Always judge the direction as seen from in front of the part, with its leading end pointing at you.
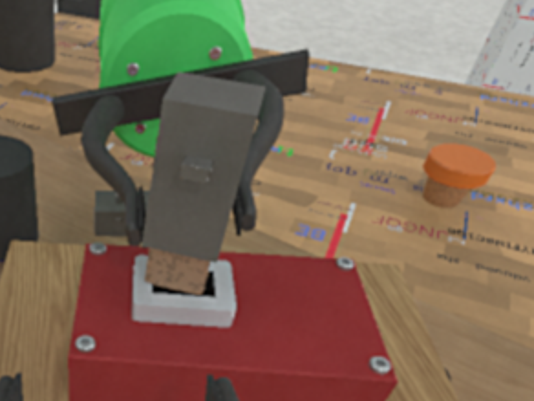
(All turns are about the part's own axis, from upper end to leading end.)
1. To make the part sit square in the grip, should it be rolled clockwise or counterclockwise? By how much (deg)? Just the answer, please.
clockwise, 14 degrees
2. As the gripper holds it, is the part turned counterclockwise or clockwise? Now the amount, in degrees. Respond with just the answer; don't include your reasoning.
counterclockwise, 14 degrees
